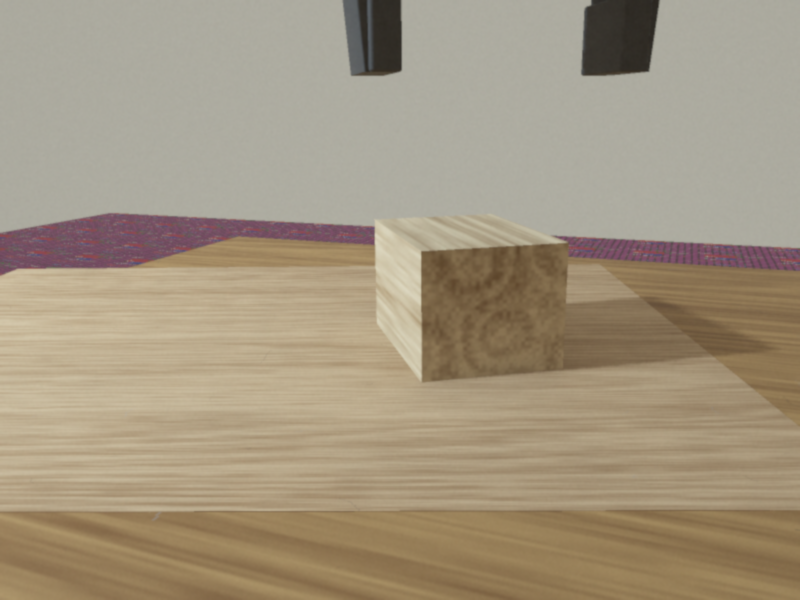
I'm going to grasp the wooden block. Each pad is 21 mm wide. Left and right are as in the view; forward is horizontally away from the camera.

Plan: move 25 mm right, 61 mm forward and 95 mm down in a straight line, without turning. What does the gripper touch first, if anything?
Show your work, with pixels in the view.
Path of the gripper's tip: (499, 73) to (535, 331)
Height above the table: 102 mm to 7 mm
After 68 mm, a finger hits the wooden block at (440, 251).
Answer: The wooden block
